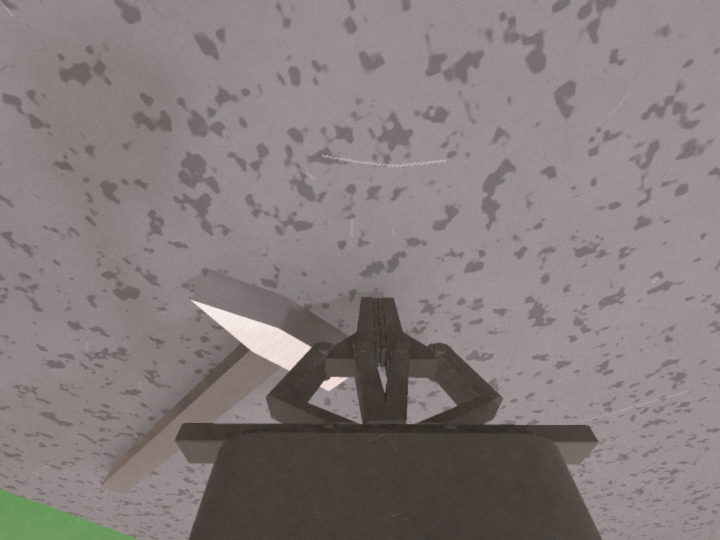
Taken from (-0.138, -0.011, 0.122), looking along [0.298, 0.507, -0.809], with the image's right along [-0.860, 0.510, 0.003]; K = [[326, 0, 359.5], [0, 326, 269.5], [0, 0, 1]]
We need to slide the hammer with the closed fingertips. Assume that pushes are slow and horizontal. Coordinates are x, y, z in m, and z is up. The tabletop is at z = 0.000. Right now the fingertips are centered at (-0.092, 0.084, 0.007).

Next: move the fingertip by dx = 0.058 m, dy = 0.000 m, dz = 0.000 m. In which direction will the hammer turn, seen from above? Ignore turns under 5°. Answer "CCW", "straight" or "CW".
straight

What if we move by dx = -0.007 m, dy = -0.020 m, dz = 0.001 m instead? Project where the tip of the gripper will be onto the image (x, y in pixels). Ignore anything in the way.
(368, 271)
